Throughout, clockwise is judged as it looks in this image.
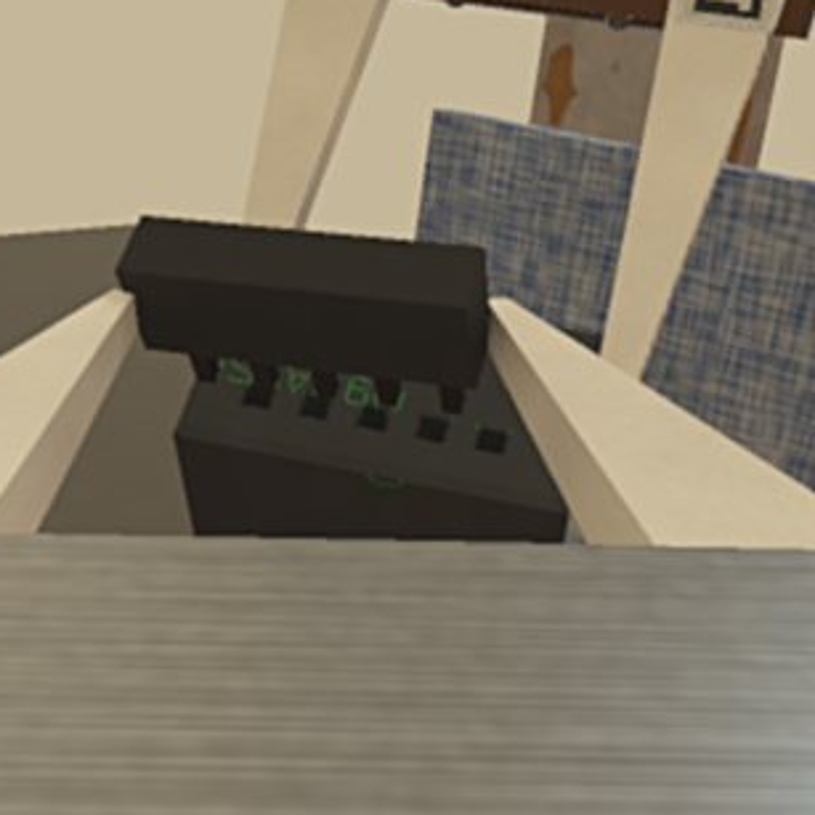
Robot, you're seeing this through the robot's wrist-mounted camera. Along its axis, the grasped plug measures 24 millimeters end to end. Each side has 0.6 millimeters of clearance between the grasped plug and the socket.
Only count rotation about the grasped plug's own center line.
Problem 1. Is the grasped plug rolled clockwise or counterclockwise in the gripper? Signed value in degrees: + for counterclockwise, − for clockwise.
-15.4

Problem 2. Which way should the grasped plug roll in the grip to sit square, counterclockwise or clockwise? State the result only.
Counterclockwise
